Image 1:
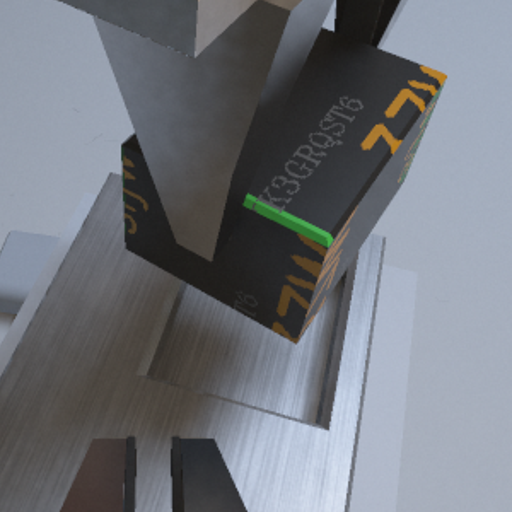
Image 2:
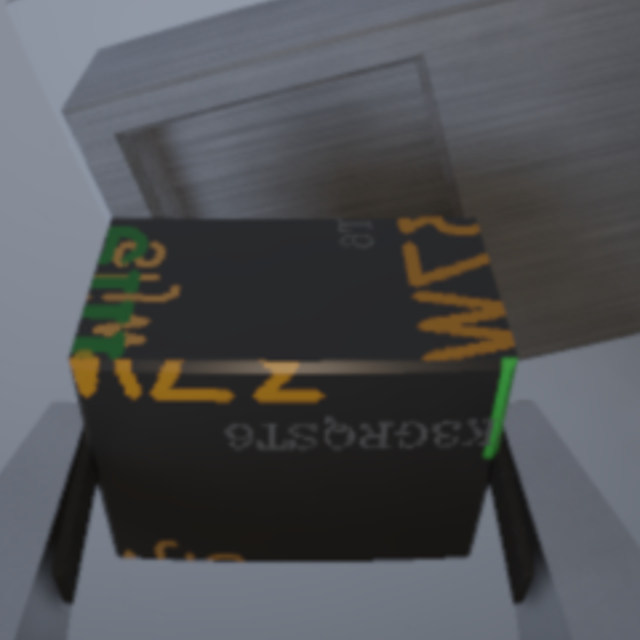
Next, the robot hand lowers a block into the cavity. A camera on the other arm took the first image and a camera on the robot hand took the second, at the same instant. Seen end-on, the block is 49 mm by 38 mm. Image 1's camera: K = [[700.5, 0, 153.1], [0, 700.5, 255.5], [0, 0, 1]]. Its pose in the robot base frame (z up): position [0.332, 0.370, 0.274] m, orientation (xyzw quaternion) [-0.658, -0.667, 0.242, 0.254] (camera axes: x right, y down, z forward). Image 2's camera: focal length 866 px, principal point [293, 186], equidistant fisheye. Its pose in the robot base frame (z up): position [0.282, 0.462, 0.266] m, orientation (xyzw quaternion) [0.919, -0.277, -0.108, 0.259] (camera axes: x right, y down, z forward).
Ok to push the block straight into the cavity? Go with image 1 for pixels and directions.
No. Swing the block's back end 3° away from the camera, pivoting on its leading end. Roll it 17° counterclockwise, as seen from its back end. Move the block 1 mm right. Then slide it straight in.
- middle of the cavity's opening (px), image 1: [256, 307]
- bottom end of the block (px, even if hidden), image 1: [269, 216]
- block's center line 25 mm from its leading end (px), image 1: [288, 124]
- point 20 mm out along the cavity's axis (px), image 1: [268, 252]
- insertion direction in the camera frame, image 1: [-0.02, 0.66, 0.75]
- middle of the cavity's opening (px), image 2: [300, 200]
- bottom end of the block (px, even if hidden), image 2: [293, 323]
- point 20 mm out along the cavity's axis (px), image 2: [294, 271]
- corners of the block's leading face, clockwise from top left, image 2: [119, 219], [467, 219], [440, 407], [146, 407]
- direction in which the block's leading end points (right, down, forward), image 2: [0.00, -0.52, 0.85]
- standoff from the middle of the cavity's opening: 31 mm
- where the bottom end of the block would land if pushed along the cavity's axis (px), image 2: [303, 206]
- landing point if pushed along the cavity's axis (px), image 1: [250, 306]

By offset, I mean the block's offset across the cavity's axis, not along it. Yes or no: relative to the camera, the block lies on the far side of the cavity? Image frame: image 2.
Yes

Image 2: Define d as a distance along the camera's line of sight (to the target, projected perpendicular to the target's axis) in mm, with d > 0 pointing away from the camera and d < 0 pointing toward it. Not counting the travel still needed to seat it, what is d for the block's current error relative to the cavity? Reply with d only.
1
